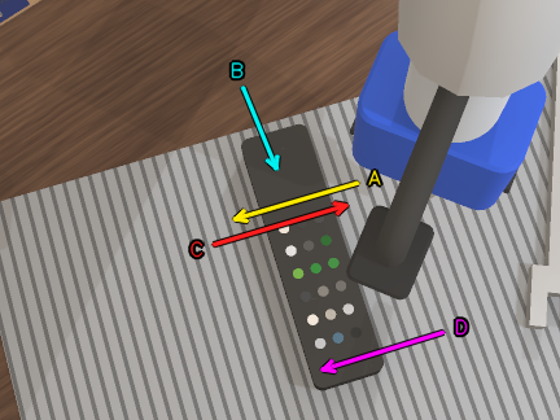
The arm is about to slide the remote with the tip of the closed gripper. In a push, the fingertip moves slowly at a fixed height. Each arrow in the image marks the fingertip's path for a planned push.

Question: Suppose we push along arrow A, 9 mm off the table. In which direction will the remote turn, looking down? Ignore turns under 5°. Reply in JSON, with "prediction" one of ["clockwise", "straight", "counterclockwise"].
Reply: {"prediction": "counterclockwise"}
